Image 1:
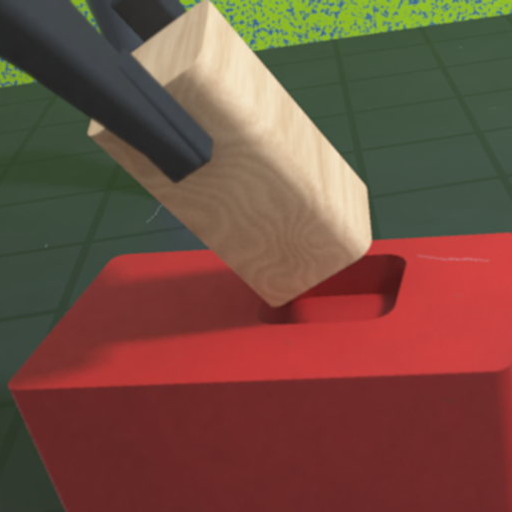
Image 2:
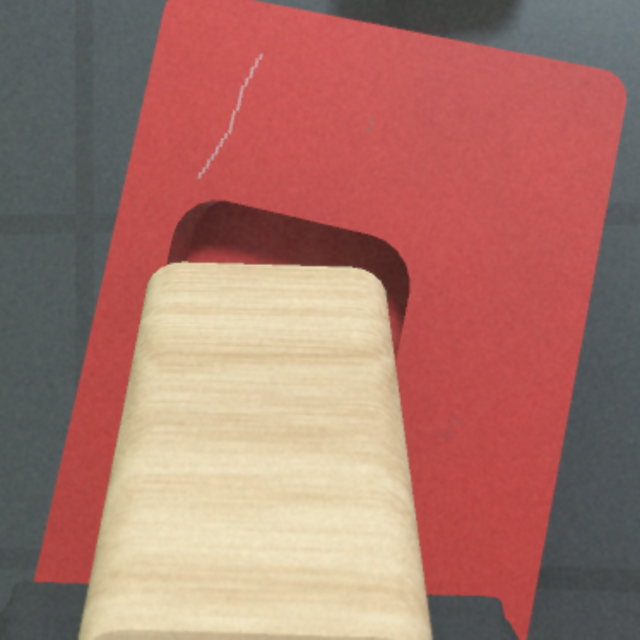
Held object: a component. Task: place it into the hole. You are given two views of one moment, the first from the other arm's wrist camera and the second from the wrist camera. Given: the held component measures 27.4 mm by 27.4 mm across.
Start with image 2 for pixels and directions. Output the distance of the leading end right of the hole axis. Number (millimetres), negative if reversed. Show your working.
Leading end at (264, 366), hole at (272, 340)
Gap along the axis ≈ 11.9 mm
Pushed straight in, it lands at (282, 351)
Its miss has a component of 10.3 px right
Scale that way ≈ 7.82 px/mm
Offset = 10.3 / 7.82 = 1.3 mm
=> 1.3

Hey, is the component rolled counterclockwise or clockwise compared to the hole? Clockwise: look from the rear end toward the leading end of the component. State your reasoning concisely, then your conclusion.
Across its leading end, its midline runs from (146, 363) to (382, 370)
Matched to the hole, that would run from (147, 349) to (379, 384)
So it's rolled about 8° counterclockwise
=> counterclockwise

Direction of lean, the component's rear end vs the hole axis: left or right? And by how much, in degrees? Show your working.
Leading end at (264, 366)
30 mm back along its center line: (258, 566)
If it were straight, that would be at (201, 418)
The difference has a component of 49.0 px right
At about 10.53 px/mm, that's 49.0 / 10.53 = 4.7 mm
Its rear end leans asin(4.7 / 30) = 9° that way, so its leading end points left
=> right, 9°

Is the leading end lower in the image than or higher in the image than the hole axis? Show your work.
Leading end at (264, 366), hole at (272, 340)
Gap along the axis ≈ 11.9 mm
Pushed straight in, it lands at (282, 351)
Its miss has a component of 11.3 px down in the image
Scale that way ≈ 8.19 px/mm
Offset = 11.3 / 8.19 = 1.4 mm
=> lower

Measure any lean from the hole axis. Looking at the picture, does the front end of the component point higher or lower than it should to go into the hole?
higher

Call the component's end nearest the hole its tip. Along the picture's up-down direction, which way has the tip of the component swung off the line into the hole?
Upward
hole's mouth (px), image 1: (333, 287)
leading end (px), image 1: (318, 243)
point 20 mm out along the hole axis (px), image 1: (317, 206)
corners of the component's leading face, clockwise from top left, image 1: (270, 237), (365, 178), (372, 250), (268, 313)
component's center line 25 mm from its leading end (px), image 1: (241, 163)
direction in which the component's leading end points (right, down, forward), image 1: [0.52, 0.56, 0.65]
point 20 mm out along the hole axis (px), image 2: (238, 365)
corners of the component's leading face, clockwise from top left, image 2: (145, 260), (388, 268), (375, 466), (147, 459)
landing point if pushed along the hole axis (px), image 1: (328, 291)

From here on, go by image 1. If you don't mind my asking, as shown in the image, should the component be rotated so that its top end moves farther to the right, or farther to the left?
Its top end should move 28° farther to the right.

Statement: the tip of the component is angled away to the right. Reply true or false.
true
